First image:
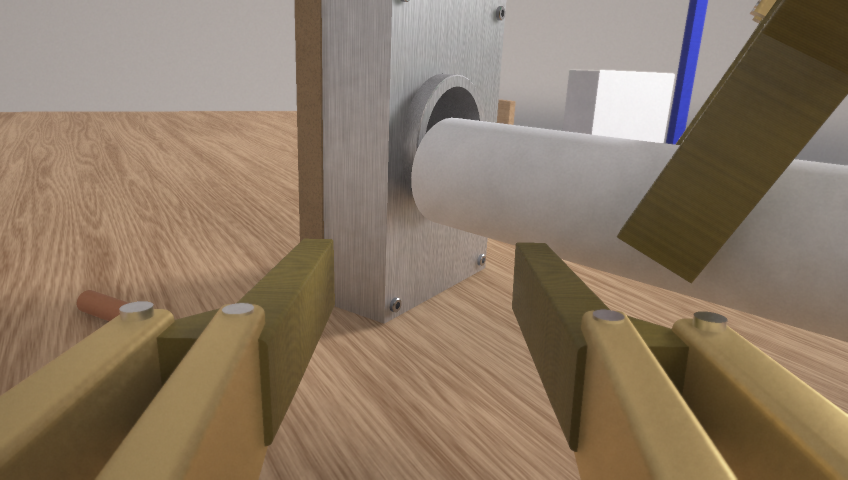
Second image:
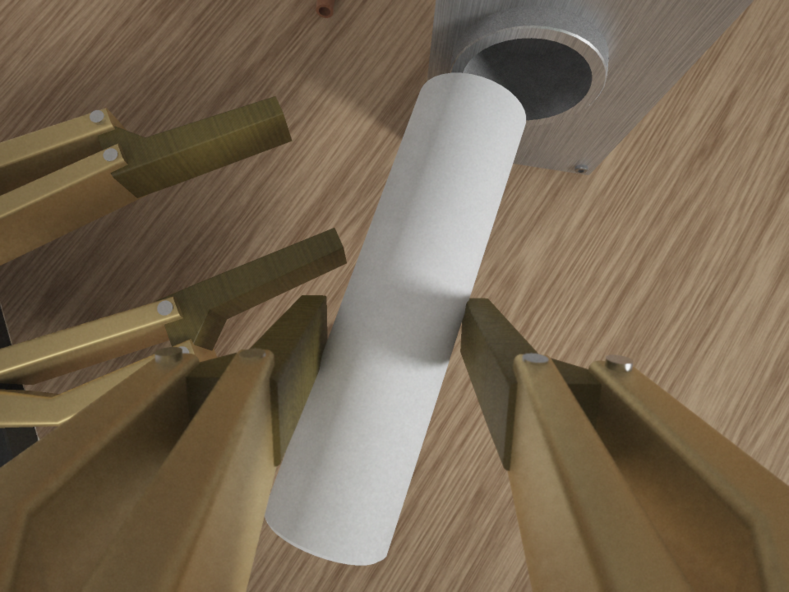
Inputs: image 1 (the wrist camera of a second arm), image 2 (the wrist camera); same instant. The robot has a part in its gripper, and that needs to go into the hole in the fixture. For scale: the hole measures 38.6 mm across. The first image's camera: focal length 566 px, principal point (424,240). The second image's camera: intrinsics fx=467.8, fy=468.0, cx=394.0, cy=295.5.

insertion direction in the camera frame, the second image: [0.16, -0.97, 0.18]
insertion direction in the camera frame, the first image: [-0.83, -0.20, 0.52]
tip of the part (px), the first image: (448,171)

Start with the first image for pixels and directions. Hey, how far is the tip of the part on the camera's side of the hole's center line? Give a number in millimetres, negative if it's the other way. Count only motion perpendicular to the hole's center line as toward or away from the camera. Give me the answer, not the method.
12.7

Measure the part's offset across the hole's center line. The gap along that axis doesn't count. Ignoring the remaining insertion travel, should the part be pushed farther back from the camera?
Yes.
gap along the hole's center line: 6.9 mm

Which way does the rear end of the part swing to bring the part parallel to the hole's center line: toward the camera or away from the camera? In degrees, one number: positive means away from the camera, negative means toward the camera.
10

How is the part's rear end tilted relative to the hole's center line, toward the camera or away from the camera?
toward
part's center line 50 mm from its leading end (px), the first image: (584,199)
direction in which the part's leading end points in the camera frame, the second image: [0.33, -0.93, 0.17]

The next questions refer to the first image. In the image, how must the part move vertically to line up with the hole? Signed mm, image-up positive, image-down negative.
+10.1 mm

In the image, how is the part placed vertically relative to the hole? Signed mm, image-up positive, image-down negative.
-10.1 mm
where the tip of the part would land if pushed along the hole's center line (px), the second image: (474,92)

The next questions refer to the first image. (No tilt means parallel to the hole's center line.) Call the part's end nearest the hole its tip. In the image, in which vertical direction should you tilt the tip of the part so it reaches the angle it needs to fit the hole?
Down

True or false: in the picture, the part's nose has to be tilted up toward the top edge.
False
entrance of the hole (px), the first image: (454,142)
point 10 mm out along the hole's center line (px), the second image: (520,113)
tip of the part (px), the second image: (471,112)
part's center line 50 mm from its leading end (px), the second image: (421,254)
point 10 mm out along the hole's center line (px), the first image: (479,145)
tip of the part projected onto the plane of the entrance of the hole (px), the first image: (431,168)
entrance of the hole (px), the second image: (524,84)
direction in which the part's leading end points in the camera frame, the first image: [-0.72, -0.23, 0.65]
